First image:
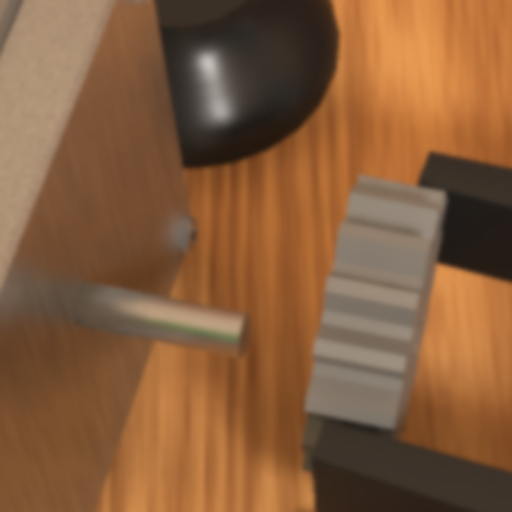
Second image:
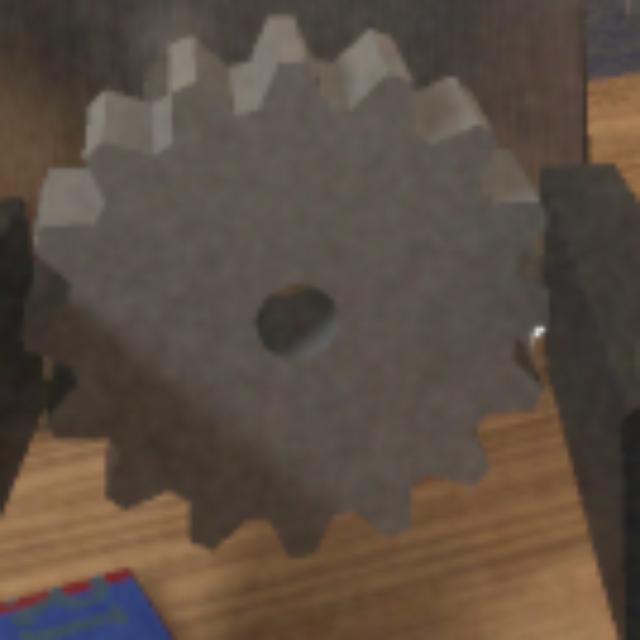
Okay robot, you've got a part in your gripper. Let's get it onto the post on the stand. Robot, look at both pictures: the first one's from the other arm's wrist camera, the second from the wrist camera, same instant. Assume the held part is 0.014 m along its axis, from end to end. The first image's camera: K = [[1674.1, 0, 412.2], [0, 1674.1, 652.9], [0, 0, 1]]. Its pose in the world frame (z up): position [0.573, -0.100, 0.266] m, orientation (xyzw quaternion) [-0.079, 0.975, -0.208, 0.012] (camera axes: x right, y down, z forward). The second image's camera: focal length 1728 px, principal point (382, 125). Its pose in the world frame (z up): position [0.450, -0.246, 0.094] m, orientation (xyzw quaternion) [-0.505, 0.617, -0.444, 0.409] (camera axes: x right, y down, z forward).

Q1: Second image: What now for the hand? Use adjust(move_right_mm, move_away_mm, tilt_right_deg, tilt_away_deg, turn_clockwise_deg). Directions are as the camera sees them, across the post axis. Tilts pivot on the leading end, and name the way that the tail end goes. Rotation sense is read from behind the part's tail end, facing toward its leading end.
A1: adjust(-11.6, -8.0, -2, -4, 0)

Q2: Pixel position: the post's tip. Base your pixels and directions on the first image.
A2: (244, 335)

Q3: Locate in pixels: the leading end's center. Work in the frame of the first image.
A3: (333, 325)

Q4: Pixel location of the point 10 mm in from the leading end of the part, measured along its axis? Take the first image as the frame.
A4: (392, 338)

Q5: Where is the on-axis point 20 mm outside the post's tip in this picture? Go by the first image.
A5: (367, 360)

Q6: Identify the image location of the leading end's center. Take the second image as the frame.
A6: (285, 259)

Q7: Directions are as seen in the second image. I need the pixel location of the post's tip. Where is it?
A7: (168, 149)

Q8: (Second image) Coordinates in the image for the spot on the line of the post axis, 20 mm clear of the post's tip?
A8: (162, 211)

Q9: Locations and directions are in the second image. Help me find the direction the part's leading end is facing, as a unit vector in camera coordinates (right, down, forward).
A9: [-0.13, -0.33, 0.94]

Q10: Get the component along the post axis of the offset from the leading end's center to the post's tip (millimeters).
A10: 11.4 mm

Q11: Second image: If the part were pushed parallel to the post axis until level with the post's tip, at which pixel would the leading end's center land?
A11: (281, 222)

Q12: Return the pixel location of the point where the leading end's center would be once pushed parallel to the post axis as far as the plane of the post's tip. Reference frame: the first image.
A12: (266, 312)

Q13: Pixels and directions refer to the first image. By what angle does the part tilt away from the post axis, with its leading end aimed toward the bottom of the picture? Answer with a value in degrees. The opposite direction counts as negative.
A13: 0
